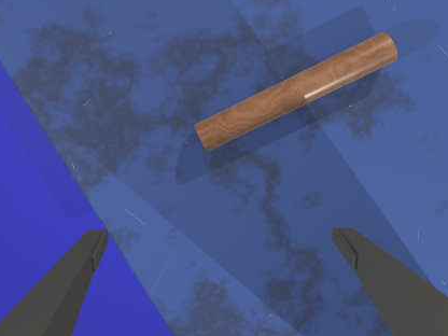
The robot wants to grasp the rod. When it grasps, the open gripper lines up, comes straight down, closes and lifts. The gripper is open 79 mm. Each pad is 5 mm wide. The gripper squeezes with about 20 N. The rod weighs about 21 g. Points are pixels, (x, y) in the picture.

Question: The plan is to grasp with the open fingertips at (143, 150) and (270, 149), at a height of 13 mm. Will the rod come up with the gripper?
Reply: No
